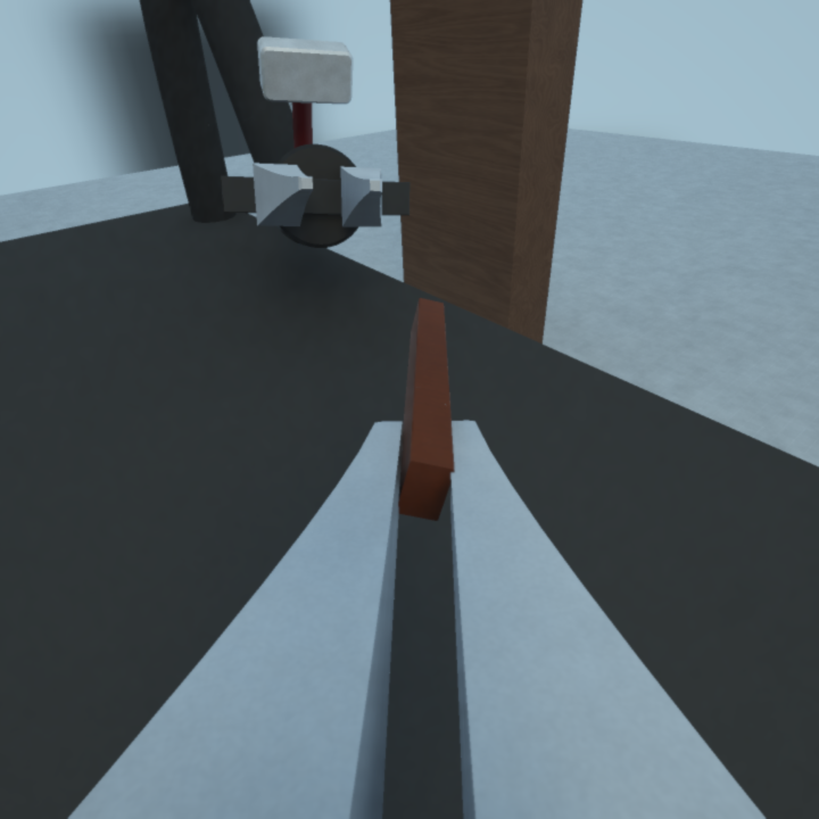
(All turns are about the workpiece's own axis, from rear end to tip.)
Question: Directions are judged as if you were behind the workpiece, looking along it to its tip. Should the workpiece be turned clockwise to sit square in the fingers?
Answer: No
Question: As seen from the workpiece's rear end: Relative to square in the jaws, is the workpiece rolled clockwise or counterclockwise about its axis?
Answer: Clockwise
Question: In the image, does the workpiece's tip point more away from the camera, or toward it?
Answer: Away
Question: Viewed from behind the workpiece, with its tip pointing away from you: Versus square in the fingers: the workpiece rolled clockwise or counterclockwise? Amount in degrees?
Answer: Clockwise, 14.8 deg
